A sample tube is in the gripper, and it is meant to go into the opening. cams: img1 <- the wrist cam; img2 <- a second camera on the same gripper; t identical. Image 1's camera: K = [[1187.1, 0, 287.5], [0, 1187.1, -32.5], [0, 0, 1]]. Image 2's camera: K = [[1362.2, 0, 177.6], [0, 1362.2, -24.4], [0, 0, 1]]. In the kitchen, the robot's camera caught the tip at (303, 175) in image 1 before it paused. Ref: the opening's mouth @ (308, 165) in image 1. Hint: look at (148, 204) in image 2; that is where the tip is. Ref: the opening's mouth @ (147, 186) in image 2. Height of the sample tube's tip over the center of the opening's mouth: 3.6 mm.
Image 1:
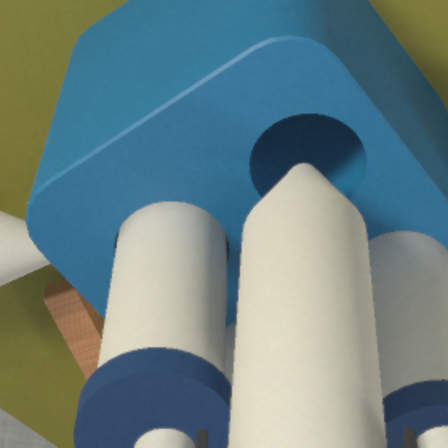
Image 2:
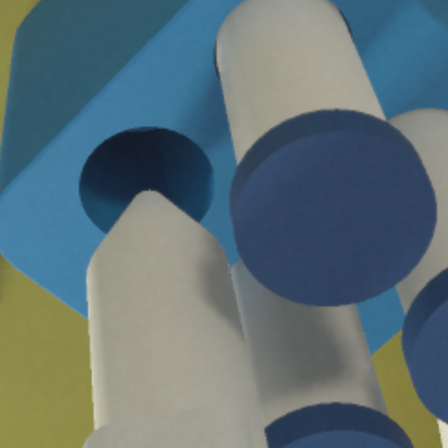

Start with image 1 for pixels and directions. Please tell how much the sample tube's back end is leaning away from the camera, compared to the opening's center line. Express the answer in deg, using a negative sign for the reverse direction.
1

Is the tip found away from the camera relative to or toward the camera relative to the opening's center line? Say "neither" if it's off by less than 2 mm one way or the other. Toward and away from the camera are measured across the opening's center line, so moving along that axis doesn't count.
neither

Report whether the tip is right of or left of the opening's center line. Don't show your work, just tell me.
Left

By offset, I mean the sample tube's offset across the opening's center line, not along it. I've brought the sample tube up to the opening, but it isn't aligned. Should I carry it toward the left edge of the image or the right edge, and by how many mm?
The right edge, 1 mm

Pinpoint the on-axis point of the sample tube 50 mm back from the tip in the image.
(306, 373)

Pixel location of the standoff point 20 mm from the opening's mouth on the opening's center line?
(314, 228)

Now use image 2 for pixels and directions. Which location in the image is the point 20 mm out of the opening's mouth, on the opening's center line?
(152, 258)

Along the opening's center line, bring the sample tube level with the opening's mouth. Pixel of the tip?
(147, 192)

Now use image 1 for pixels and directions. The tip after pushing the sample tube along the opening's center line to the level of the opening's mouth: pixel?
(302, 164)
